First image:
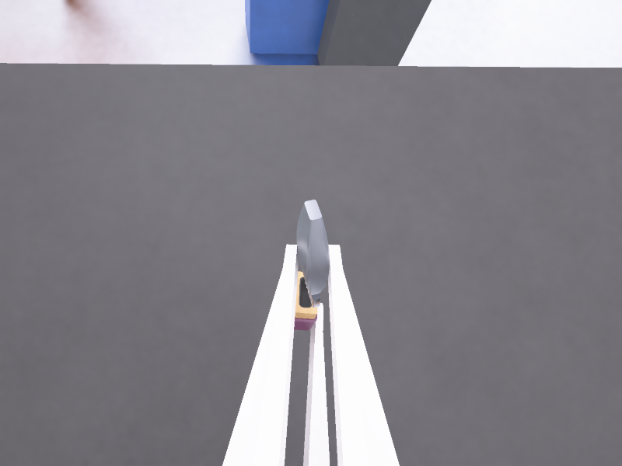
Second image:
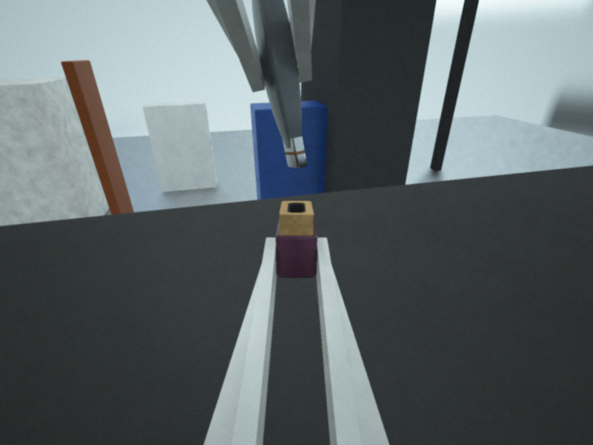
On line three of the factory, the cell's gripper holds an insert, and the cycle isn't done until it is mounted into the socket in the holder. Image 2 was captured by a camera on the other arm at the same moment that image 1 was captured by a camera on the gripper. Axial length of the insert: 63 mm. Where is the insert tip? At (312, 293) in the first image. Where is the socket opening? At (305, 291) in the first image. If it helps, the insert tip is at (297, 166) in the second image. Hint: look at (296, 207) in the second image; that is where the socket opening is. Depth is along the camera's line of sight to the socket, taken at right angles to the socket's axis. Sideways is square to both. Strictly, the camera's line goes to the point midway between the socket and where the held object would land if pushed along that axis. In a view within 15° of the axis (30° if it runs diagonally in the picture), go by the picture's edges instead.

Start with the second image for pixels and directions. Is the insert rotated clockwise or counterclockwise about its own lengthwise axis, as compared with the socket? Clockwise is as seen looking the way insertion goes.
Counterclockwise
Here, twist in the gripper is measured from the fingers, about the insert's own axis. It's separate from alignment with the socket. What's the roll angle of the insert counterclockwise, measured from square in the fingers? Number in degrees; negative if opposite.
16
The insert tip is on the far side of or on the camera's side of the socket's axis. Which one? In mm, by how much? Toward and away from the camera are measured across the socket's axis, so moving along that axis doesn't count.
8 mm to the camera's side
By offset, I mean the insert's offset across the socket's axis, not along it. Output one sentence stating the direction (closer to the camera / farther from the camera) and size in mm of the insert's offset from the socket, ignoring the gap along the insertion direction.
The insert is 8 mm closer to the camera.
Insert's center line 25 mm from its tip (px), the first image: (312, 268)
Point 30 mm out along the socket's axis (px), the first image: (317, 265)
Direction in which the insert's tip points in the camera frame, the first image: [0.00, 0.55, 0.84]
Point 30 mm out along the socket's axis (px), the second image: (296, 126)
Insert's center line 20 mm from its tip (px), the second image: (285, 106)
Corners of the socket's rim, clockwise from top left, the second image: (289, 202), (303, 202), (304, 212), (288, 212)
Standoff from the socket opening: 16 mm
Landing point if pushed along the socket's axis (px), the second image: (297, 212)
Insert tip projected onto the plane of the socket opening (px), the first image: (306, 306)
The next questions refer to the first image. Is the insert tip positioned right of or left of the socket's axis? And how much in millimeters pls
3 mm right
